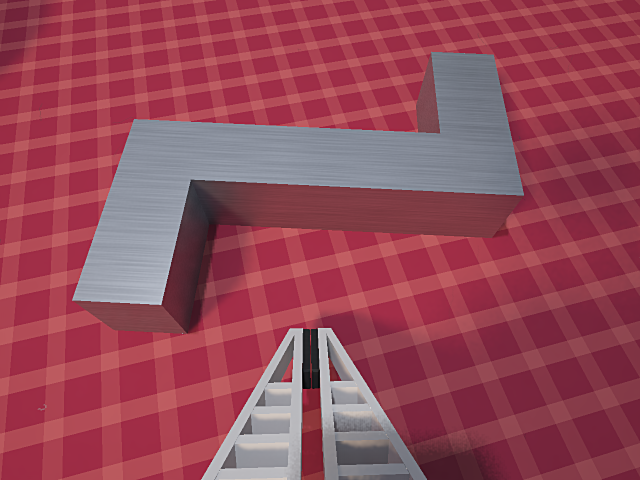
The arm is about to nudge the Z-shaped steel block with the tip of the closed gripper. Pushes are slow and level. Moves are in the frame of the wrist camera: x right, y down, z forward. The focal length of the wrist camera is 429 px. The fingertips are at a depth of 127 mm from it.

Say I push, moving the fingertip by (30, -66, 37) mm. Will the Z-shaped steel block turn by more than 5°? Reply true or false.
true

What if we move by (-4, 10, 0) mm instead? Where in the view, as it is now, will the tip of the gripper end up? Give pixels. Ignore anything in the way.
(295, 370)

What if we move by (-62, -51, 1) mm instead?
(102, 165)
